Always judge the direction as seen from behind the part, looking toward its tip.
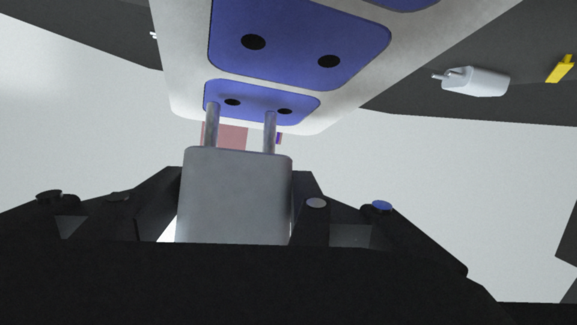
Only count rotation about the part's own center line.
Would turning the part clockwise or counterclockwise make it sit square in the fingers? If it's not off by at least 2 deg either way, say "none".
Counterclockwise
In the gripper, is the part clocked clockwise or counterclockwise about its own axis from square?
Clockwise
